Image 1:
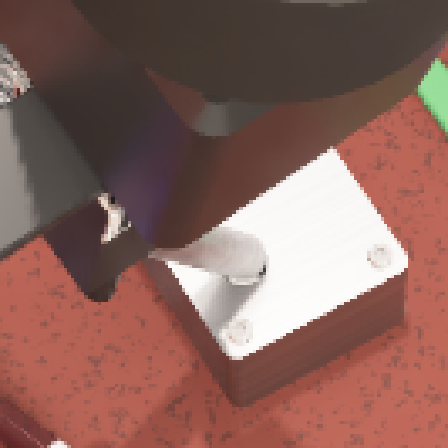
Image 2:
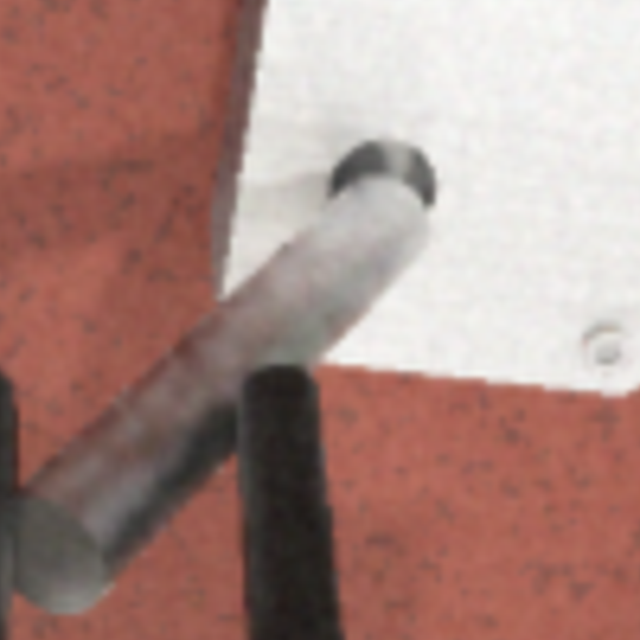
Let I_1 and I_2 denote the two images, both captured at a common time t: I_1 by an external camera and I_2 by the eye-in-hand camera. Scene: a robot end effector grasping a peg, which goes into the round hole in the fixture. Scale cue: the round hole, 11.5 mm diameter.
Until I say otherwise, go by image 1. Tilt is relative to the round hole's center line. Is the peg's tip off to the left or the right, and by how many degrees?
The right, 22.5°
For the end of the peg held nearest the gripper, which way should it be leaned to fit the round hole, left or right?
right
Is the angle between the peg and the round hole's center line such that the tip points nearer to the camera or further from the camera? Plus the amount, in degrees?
19.1° further
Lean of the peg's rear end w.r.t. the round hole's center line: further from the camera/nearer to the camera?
nearer
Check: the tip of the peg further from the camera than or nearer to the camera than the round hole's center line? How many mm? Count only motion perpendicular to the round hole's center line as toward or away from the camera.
2 mm nearer
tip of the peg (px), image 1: [244, 256]
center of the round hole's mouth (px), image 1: [243, 262]
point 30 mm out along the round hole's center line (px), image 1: [237, 196]
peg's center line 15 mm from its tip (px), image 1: [217, 249]
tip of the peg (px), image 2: [382, 223]
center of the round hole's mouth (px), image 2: [382, 190]
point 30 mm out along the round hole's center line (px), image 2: [420, 311]
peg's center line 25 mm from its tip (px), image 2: [278, 325]
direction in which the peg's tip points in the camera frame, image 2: [0.48, -0.42, 0.77]
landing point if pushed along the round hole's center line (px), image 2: [376, 203]
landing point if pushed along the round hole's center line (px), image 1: [245, 267]
